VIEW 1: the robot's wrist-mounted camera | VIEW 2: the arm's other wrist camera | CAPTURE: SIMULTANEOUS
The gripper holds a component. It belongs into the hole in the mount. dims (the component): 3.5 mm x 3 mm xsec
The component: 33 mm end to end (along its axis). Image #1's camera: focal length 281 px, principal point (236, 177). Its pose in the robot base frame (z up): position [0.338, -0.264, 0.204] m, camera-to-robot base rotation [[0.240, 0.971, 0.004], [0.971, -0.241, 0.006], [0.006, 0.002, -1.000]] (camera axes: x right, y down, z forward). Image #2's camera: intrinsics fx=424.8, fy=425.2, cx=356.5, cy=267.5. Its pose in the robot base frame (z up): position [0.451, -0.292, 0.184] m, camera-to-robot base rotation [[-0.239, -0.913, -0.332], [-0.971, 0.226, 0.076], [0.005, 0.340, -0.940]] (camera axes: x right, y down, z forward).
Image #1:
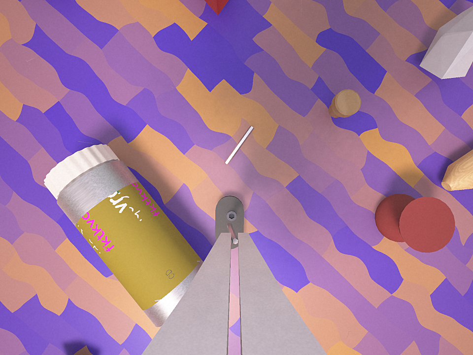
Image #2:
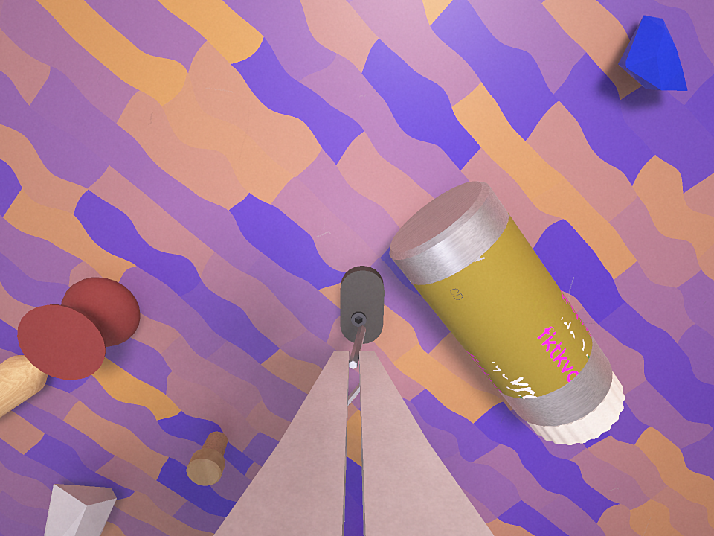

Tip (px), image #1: (229, 225)
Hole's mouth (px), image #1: (231, 216)
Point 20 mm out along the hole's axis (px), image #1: (231, 220)
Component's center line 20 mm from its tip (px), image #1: (232, 234)
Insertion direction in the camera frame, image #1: [-0.01, 0.00, 1.00]
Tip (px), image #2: (362, 328)
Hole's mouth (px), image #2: (358, 320)
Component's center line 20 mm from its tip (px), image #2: (356, 349)
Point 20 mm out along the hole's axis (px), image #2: (359, 342)
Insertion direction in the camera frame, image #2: [-0.01, -0.34, 0.94]
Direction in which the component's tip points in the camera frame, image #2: [0.11, -0.25, 0.96]
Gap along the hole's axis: 15.2 mm
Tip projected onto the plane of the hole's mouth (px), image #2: (361, 312)
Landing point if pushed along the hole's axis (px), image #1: (229, 221)
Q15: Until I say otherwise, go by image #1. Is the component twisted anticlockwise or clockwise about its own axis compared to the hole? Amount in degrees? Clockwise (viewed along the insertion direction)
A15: Unclear from this view: probably between 30° clockwise and 5° anticlockwise. I'd look again from closer, or from another side.
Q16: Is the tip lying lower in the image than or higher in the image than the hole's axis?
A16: Lower
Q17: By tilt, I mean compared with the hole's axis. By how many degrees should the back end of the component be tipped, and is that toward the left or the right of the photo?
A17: 7°, toward the left.
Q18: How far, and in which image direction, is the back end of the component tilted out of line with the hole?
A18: 7° to the right
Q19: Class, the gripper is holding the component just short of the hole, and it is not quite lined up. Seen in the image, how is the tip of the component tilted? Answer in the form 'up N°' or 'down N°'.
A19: up 5°
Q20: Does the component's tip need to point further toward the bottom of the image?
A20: Yes
